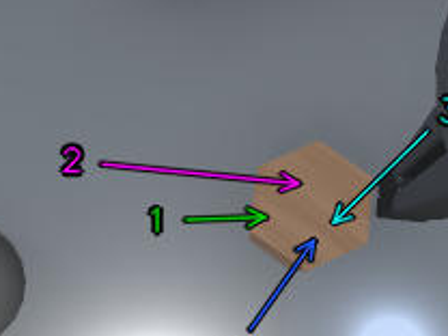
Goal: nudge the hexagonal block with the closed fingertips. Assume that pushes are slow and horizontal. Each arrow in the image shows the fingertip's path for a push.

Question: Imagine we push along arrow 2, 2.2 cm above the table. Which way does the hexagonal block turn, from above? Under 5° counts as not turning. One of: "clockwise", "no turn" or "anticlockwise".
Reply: clockwise
